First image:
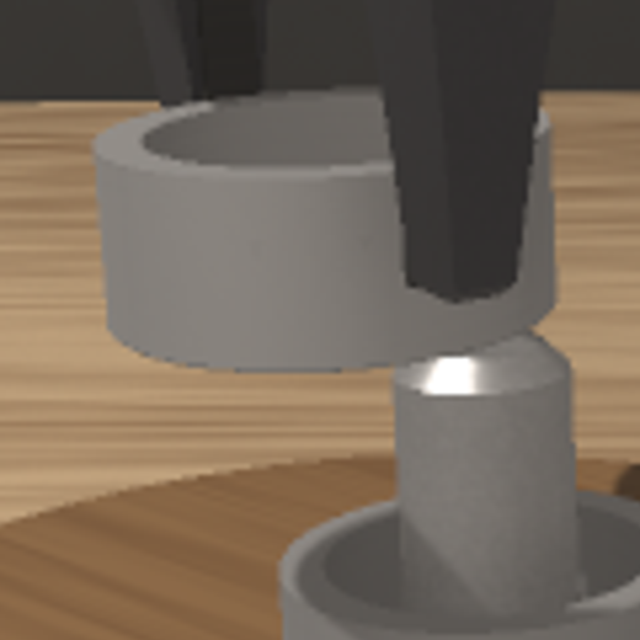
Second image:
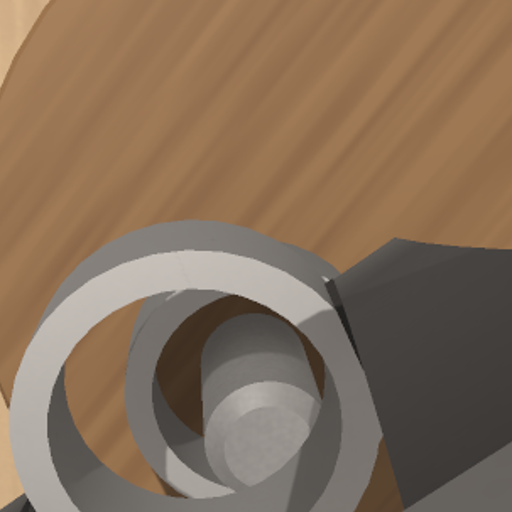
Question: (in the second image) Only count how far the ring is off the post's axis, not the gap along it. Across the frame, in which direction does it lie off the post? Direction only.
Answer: left

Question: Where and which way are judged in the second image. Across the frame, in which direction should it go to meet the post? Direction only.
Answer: right

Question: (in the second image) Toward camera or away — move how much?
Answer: 10.2 mm away from the camera.

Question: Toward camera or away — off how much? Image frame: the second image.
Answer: 10.2 mm toward the camera.
